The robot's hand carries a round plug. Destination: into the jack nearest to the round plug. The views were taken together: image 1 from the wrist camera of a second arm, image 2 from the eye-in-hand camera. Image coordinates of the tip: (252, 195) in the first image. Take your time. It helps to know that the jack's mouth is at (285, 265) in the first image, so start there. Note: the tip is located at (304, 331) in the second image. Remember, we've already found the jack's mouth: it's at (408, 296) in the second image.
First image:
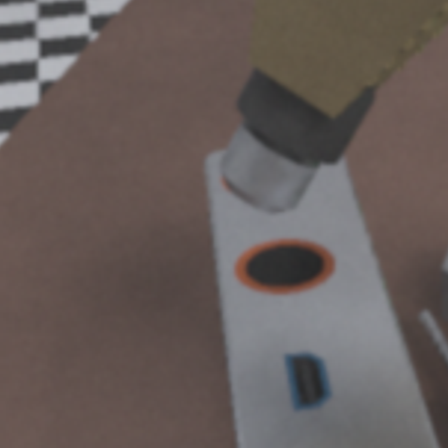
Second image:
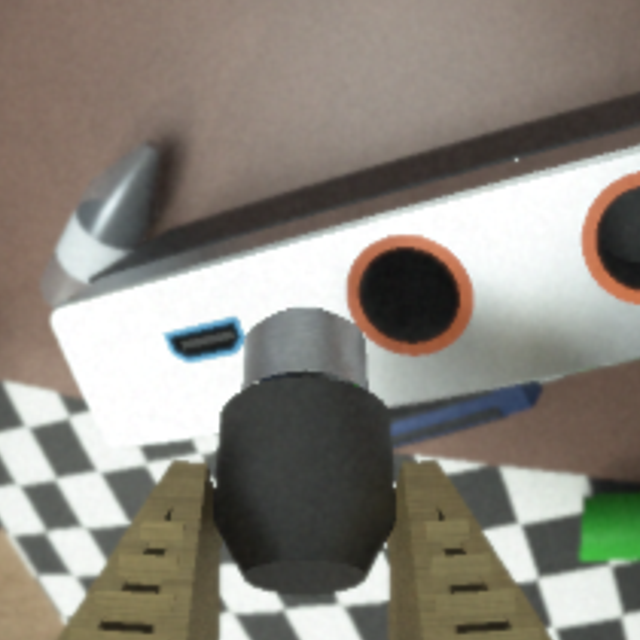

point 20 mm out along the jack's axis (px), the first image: (277, 178)
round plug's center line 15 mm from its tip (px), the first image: (290, 127)
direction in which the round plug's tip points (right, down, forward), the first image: [-0.51, 0.75, 0.41]
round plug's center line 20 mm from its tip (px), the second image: (304, 465)
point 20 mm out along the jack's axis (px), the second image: (380, 350)
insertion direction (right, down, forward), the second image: [0.32, -0.33, 0.89]
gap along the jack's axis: 21.8 mm
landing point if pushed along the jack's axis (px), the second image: (347, 277)
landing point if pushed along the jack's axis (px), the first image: (262, 292)

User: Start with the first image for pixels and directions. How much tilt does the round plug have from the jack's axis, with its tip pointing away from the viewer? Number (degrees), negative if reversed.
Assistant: -8

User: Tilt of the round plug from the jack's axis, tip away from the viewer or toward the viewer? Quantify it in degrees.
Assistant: 8° toward

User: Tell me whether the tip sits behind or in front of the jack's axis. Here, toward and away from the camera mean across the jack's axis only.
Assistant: in front

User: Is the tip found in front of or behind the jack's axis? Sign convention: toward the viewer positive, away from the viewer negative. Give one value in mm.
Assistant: 9.1

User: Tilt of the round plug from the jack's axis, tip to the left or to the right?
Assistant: left

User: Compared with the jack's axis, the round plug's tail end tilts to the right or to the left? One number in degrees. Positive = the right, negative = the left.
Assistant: 33

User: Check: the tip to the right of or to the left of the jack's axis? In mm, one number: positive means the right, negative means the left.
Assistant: -5.0

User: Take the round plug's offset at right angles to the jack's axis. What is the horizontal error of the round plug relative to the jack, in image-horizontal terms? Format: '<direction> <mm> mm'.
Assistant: left 5.0 mm
